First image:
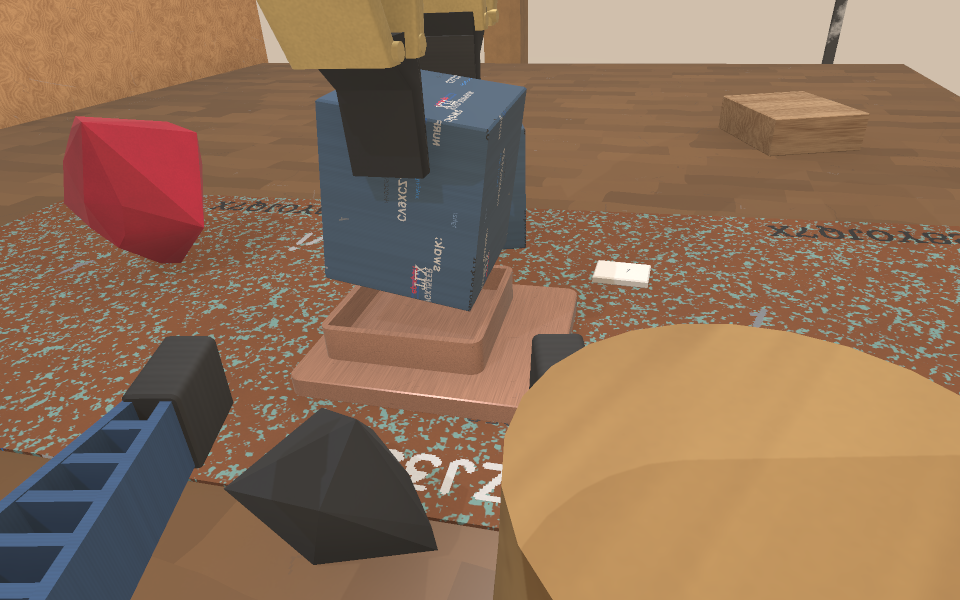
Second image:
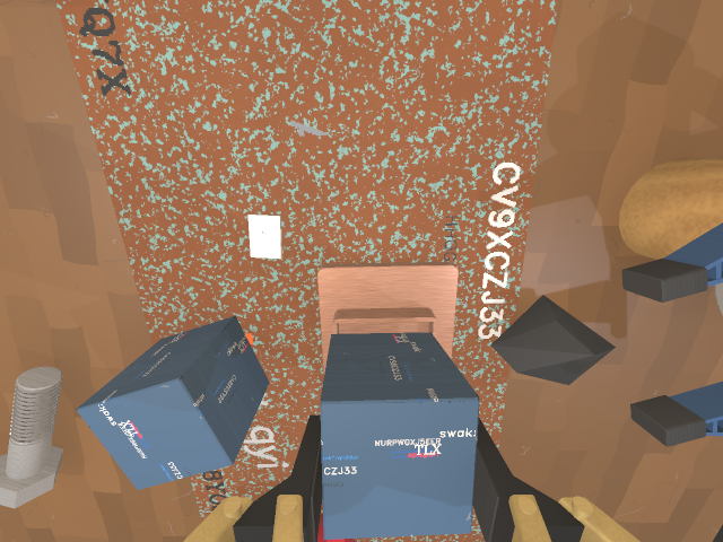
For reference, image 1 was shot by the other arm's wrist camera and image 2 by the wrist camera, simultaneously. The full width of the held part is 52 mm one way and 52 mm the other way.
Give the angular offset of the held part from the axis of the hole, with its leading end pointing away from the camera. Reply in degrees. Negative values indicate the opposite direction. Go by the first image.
5
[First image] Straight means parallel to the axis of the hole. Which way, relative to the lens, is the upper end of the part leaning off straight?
Toward the lens
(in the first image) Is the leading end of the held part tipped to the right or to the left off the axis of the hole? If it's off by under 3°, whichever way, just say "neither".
left
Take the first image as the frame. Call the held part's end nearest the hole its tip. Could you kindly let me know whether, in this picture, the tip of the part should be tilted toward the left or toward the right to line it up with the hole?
The tip should be tilted toward the right.
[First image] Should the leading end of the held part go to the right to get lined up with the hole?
no
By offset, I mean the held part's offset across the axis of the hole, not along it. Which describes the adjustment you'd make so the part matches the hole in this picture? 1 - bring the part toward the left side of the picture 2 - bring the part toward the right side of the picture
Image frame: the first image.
1
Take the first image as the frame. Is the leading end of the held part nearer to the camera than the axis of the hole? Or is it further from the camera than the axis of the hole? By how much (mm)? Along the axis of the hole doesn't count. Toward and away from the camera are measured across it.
3.0 mm further
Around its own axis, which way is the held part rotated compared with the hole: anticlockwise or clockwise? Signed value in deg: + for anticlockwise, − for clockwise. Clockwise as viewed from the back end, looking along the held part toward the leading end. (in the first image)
-1
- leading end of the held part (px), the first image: (422, 259)
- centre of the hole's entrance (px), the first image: (423, 294)
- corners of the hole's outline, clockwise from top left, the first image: (384, 259), (506, 268), (473, 339), (327, 324)
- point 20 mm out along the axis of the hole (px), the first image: (418, 246)
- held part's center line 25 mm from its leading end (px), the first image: (425, 197)
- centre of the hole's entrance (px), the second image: (385, 364)
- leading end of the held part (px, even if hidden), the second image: (380, 379)
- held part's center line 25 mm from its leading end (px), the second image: (386, 407)
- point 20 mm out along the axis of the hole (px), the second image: (387, 387)
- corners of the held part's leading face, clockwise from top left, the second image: (332, 334), (429, 333), (426, 421), (334, 423)
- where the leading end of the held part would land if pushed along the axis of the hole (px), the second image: (379, 364)
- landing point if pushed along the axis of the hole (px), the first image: (425, 290)
